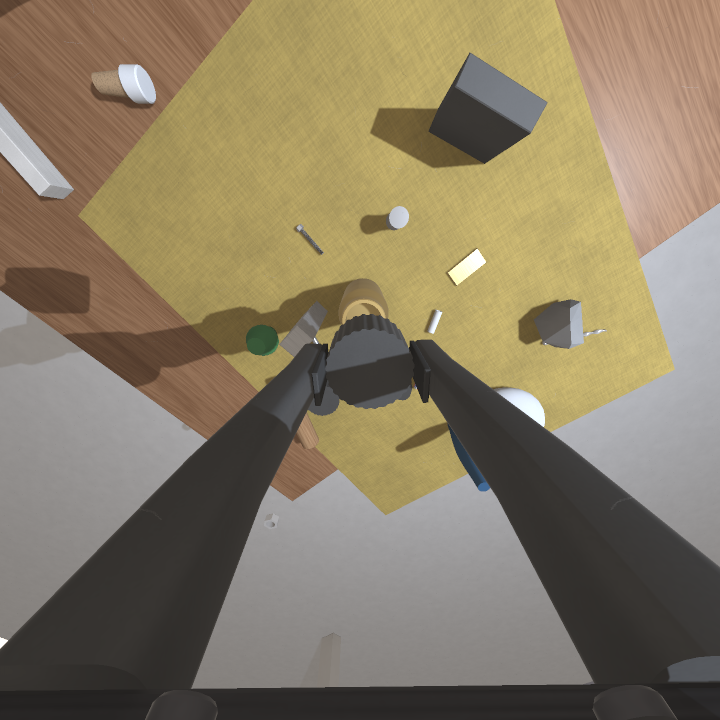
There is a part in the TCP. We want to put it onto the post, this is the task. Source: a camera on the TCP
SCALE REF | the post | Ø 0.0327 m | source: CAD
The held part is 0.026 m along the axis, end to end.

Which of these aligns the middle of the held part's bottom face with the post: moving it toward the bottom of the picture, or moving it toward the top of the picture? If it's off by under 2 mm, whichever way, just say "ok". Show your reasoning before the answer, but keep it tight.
Leading end at [368, 350], post at [363, 321]
Gap along the axis ≈ 58.3 mm
Pushed straight on, it lands at [366, 321]
Its miss has a component of 0.7 px toward the bottom of the picture
Scale that way ≈ 1.33 px/mm
Offset = 0.7 / 1.33 = 0.5 mm
Final answer: ok
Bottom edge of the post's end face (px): [363, 341]
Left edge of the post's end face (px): [342, 321]
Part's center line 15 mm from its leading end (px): [369, 361]
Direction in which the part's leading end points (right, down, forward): [0.00, -0.40, 0.92]
